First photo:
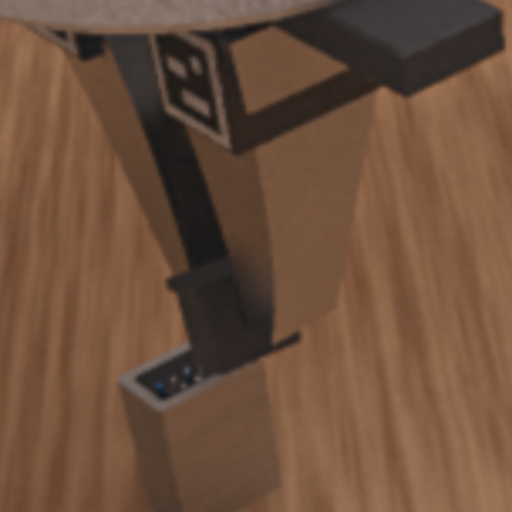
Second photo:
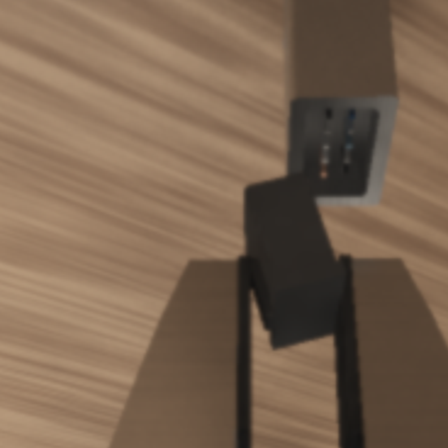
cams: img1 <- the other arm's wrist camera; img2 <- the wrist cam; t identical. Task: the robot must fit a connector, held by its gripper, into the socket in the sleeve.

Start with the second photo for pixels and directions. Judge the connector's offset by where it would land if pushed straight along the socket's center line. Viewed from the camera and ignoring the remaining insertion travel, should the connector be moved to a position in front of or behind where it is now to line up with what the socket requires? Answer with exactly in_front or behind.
in_front
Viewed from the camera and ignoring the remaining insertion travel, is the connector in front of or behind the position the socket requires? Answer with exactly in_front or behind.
behind
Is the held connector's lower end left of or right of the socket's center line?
Left
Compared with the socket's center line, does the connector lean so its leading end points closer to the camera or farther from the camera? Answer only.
Closer
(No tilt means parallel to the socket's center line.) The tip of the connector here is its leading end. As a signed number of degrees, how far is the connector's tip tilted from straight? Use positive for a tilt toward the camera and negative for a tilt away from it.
+6°
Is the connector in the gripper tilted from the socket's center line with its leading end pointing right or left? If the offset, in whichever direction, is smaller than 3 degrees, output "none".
Left
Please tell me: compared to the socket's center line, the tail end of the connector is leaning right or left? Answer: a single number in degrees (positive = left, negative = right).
-15
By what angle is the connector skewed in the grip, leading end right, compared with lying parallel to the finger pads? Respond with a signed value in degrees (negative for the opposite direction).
-16
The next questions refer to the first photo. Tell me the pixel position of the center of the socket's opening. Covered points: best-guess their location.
(190, 367)
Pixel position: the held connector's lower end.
(249, 353)
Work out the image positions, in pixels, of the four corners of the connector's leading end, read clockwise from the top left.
(193, 366), (276, 331), (304, 340), (221, 377)
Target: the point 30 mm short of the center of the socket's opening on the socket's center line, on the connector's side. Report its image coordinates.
(160, 218)
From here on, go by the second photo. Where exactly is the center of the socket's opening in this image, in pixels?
(338, 156)
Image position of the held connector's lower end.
(273, 212)
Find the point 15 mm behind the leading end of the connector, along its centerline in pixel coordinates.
(304, 308)
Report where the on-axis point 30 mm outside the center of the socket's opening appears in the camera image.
(348, 359)
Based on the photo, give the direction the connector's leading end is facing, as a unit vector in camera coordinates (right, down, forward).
[-0.26, -0.88, 0.39]
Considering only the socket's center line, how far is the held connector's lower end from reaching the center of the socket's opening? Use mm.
4.1 mm
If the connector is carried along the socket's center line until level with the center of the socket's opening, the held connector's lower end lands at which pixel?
(272, 188)
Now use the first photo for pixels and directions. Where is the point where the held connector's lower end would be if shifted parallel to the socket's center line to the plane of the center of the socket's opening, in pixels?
(252, 372)
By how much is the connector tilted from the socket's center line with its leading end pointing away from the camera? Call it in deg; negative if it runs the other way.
-16
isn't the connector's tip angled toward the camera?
yes
